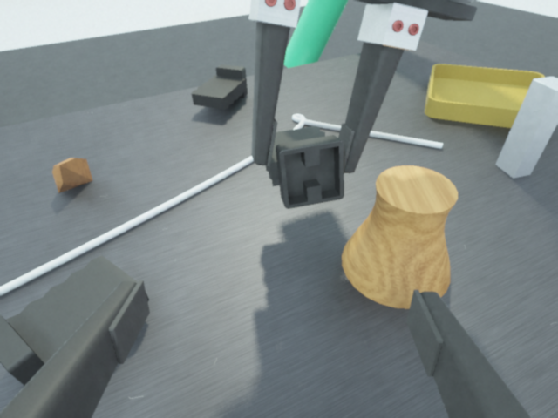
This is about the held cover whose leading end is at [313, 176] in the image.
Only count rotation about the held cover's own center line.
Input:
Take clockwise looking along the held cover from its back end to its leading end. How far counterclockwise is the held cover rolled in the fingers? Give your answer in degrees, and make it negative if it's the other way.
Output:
-16
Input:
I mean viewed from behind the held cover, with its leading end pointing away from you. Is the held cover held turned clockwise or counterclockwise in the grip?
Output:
clockwise
